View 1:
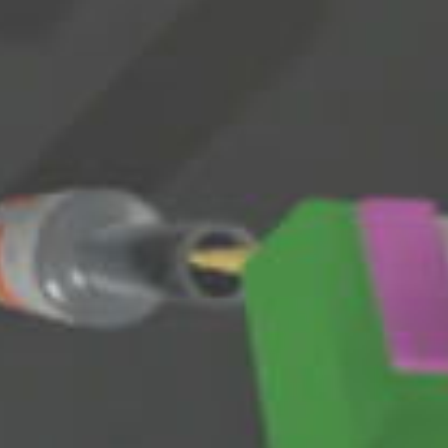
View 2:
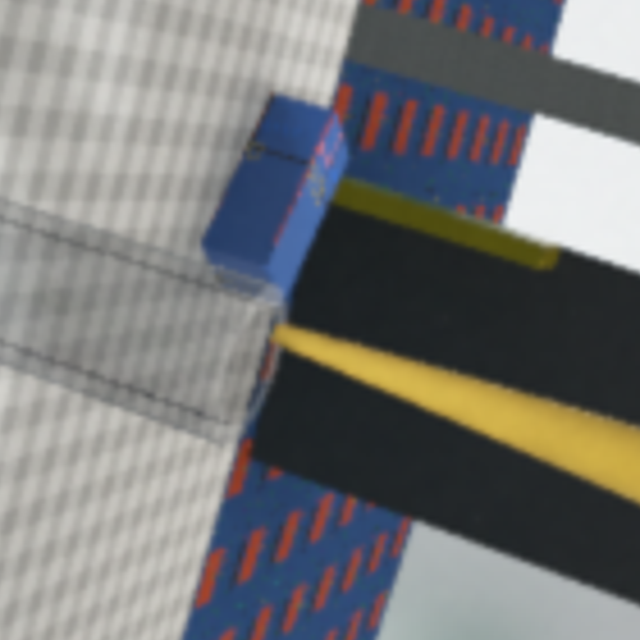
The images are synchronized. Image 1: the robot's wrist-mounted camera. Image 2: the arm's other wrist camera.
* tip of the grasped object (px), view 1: (194, 257)
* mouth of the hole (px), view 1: (220, 264)
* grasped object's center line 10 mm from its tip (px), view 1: (223, 259)
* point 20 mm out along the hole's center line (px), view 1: (283, 268)
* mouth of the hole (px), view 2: (249, 366)
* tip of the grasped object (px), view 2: (276, 332)
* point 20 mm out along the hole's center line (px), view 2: (487, 450)
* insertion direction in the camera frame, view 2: [-0.86, -0.34, 0.38]
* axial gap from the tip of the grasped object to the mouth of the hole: 2.5 mm
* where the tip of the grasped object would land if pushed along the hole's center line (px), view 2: (247, 322)
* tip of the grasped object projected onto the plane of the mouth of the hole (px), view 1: (187, 257)
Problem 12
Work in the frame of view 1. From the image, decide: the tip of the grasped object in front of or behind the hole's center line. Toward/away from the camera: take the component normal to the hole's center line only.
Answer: in front
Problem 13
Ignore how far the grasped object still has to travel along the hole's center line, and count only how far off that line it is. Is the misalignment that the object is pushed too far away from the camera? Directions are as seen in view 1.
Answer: No
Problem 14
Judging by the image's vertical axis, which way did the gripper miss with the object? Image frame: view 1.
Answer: Up
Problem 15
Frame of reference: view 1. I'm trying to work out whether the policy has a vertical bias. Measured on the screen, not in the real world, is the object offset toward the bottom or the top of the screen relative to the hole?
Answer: Top
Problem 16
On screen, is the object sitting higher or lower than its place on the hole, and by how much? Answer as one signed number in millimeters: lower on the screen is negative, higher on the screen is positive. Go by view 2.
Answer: +3.1 mm
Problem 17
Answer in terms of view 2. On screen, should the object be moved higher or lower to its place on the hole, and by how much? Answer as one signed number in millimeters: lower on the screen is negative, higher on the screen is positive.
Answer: -3.1 mm
